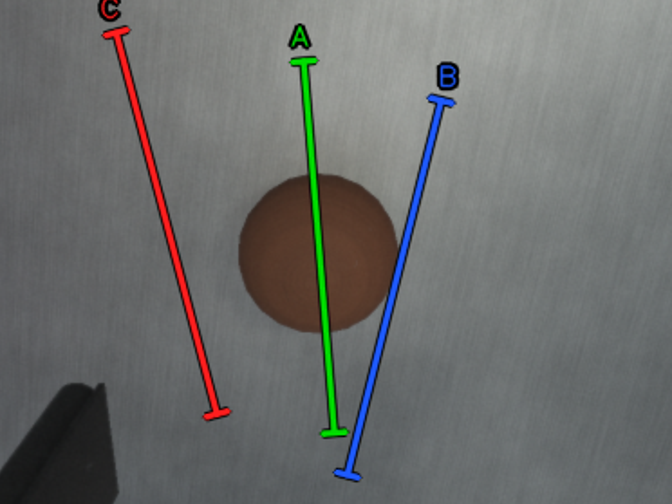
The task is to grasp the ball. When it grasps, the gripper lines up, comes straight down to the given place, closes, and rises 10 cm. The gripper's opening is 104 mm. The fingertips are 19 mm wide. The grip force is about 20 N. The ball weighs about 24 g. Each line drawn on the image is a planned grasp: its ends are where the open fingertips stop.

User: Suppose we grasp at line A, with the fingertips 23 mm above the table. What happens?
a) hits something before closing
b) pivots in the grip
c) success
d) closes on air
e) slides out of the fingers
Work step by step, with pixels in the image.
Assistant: Open fingertips: (303, 61) and (334, 432)
Way in: clear.
The fingers overlap it by 19 mm from their tips.
Width at the pads: 41 mm
Once gripped, the pads press on it about 10° from head-on.
Weight: about 24 g
Center of mass: (319, 253), 0 mm horizontally from the middle of where it's gripped
The pads can hold that.
Answer: c
